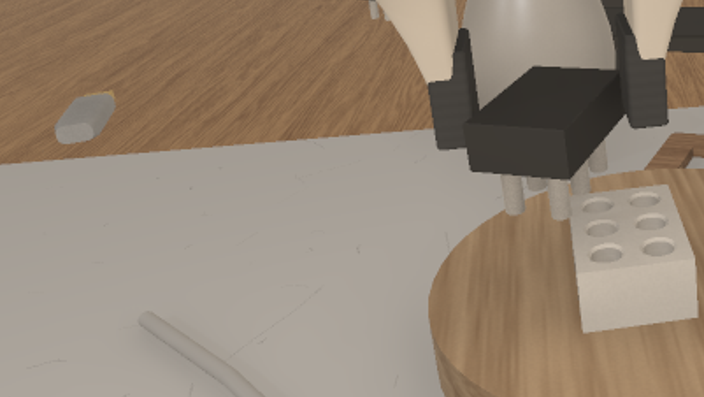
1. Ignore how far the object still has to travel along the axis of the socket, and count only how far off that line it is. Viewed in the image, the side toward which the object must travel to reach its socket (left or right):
Right
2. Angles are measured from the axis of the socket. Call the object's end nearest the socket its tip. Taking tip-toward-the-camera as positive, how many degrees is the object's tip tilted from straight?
-2 degrees
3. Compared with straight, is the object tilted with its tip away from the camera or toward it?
It's tilted with its tip away from the camera.
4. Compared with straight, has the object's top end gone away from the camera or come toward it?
Toward
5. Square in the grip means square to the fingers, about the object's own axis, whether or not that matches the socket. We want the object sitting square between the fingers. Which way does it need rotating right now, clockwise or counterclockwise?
It needs rotating counterclockwise, by 27°.
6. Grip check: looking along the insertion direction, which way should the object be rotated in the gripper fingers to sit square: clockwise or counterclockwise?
Counterclockwise
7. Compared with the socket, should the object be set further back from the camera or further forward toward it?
Further forward
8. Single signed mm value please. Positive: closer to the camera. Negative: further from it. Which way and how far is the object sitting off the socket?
-11.4
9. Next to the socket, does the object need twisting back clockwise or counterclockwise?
counterclockwise
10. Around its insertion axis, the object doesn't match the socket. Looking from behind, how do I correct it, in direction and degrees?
Counter-clockwise by 27°
